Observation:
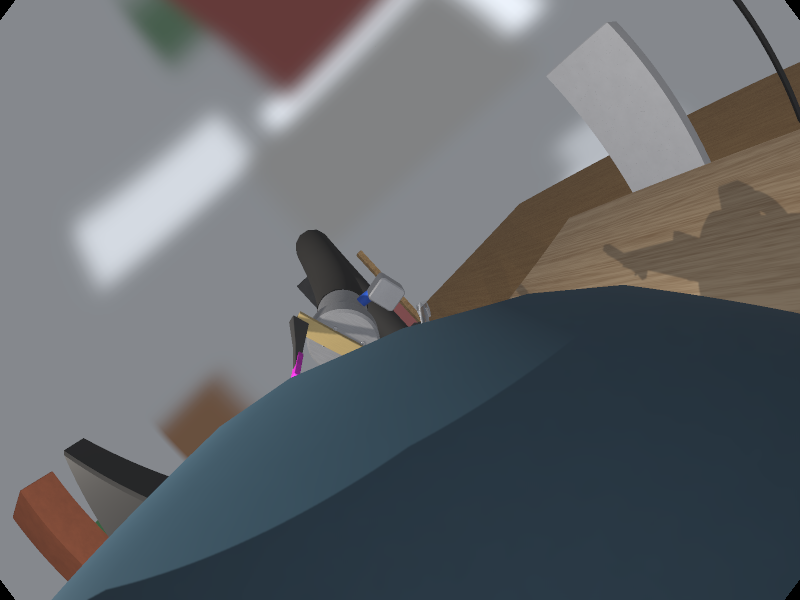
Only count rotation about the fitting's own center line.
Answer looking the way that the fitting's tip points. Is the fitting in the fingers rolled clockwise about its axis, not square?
no
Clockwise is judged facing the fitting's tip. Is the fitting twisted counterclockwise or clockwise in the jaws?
clockwise
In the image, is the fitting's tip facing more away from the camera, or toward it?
away
